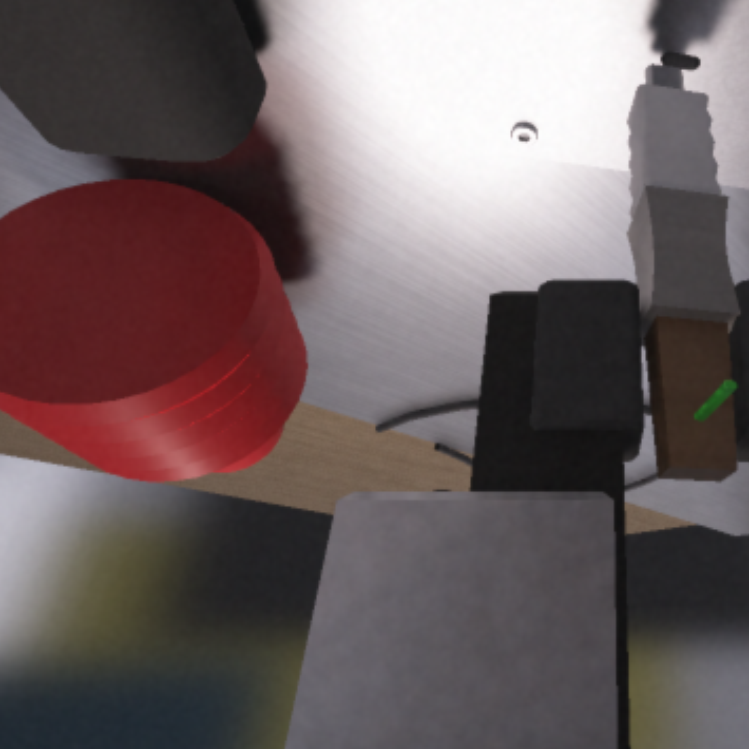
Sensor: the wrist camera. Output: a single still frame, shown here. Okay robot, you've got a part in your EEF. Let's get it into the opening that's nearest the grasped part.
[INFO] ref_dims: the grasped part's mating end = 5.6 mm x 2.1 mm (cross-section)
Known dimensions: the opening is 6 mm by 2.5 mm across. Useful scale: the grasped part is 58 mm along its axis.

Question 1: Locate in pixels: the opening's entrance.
[680, 61]
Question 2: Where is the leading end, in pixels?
[663, 71]
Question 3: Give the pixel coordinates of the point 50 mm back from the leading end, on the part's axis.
[690, 399]
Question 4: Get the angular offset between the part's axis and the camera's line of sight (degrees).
38 degrees
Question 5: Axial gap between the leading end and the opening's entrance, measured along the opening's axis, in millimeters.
2.4 mm
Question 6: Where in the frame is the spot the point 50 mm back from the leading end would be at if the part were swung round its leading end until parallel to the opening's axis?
[690, 399]
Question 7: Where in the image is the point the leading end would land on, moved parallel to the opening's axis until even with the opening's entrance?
[662, 60]
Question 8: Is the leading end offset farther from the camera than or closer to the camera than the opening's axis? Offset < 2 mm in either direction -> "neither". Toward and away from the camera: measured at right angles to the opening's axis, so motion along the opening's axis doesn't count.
neither
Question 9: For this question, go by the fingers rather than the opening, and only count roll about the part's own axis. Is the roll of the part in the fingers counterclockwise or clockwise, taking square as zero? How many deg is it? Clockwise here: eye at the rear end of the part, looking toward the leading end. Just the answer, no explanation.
clockwise, 11 degrees
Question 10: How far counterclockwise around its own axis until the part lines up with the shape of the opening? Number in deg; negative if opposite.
-1
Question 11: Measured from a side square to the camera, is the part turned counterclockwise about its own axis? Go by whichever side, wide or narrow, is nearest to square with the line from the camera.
no
